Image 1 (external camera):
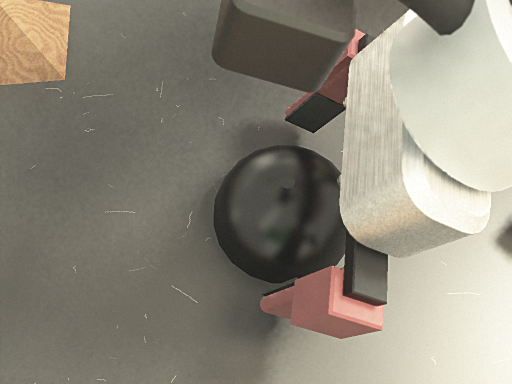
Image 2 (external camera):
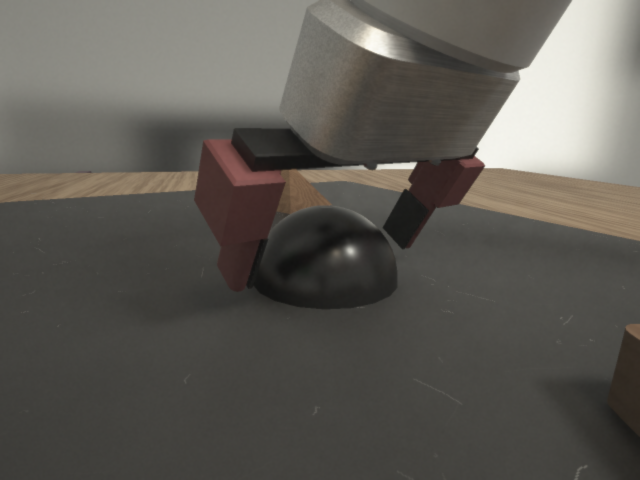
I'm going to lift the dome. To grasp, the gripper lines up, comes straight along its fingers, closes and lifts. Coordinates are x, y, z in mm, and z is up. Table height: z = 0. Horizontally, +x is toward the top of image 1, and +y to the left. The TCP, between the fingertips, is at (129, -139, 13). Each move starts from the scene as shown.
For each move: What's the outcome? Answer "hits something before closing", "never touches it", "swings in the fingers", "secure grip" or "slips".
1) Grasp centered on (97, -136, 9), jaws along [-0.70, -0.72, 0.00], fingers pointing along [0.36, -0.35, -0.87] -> hits something before closing
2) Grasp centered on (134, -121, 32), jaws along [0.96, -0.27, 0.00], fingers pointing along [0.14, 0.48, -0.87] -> slips
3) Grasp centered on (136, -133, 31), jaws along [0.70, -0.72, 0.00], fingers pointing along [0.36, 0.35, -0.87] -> slips
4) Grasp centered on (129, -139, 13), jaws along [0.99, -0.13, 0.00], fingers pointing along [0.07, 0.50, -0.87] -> secure grip
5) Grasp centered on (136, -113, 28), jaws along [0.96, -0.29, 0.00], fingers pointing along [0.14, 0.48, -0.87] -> slips
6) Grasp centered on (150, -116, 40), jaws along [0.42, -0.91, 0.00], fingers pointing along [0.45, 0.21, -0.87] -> never touches it
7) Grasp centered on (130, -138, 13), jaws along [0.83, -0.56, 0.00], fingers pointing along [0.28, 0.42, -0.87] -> secure grip
